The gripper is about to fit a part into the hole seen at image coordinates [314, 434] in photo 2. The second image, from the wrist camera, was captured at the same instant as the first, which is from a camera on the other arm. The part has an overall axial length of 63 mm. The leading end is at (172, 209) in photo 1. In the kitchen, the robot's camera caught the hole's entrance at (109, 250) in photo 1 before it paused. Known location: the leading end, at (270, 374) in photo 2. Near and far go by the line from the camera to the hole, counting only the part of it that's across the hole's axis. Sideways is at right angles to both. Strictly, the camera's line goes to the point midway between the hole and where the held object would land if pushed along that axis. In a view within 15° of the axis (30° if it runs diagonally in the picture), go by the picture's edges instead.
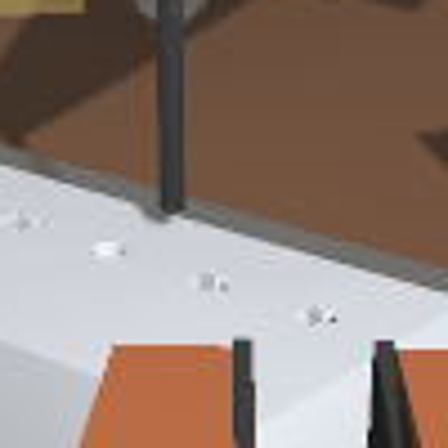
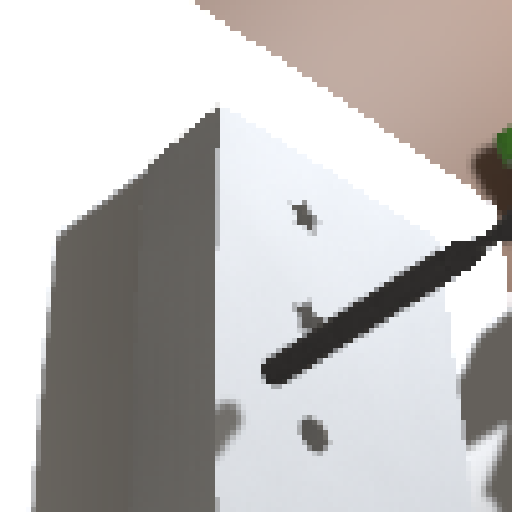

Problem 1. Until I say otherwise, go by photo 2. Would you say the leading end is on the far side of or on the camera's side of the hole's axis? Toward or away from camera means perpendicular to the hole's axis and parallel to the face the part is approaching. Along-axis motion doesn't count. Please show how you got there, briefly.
Photo 2: leading end at (270, 374), hole at (314, 434)
Photo 1: leading end at (172, 209), hole at (109, 250)
Let g be the gap along the axis, d the offset away from photo 2's camera, and s the offset downward in photo 2
s ≈ -8.9 mm
In photo 2 it looks -1.0 mm out along the axis: 0.79 g + 0.61 d + 0.02 s = -1.0
In photo 1 it looks 5.5 mm out along the axis: 0.93 g - 0.38 d = 5.5
Solving: g = 3.5 mm, d = -5.9 mm
Final answer: Camera's side
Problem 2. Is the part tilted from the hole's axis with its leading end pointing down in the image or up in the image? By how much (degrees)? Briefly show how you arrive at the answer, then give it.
Leading end at (270, 374)
30 mm back along its center line: (461, 255)
If it were straight, that would be at (461, 253)
The difference has a component of 1.5 px down in the image
At about 9.44 px/mm, that's 1.5 / 9.44 = 0.2 mm
Its tail end leans asin(0.2 / 30) = 0° that way
Final answer: 0°
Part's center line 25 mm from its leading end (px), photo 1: (169, 36)
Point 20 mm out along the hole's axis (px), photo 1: (106, 111)
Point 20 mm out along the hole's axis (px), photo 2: (433, 364)
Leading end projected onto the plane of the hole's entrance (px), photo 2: (250, 387)
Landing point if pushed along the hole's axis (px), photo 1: (172, 233)
